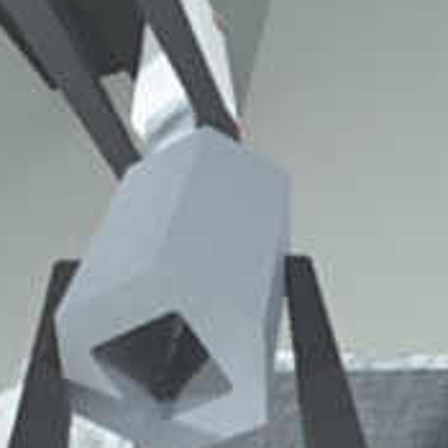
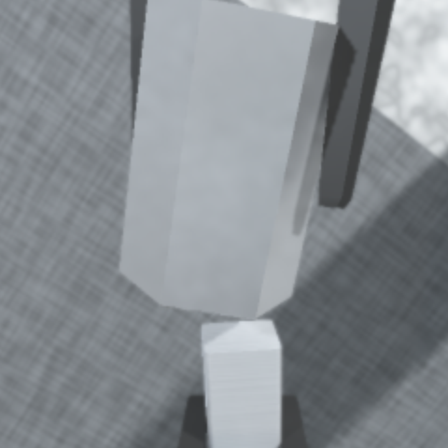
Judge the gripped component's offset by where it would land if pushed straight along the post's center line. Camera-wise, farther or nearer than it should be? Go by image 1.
Nearer

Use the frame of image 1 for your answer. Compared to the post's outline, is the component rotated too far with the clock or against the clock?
with

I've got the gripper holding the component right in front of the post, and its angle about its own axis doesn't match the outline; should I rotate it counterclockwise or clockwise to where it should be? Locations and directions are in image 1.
Rotate it 2° counterclockwise.

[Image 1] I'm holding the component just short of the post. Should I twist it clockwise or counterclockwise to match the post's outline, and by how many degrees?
Counterclockwise, 2 degrees.

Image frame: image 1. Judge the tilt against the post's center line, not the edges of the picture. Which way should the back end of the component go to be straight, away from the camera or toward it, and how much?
Toward the camera, 6 degrees.

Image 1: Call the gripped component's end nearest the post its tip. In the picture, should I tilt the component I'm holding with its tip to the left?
Yes

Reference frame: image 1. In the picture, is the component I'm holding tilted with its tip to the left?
No

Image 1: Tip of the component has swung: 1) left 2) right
2

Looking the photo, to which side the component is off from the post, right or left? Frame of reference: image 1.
Right

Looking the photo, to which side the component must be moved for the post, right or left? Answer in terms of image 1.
Left
